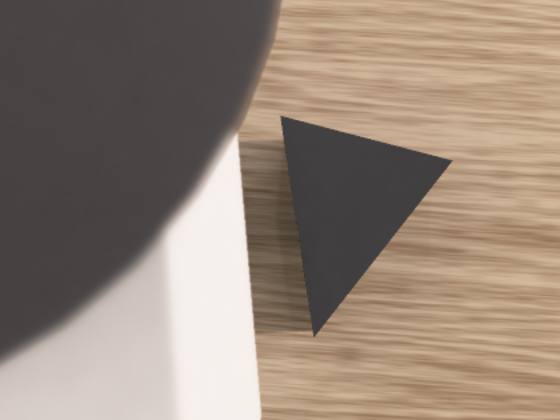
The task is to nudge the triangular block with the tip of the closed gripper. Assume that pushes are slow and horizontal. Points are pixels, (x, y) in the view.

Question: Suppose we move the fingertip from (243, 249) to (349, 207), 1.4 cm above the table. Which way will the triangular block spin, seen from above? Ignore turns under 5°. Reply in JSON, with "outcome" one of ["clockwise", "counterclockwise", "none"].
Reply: {"outcome": "none"}
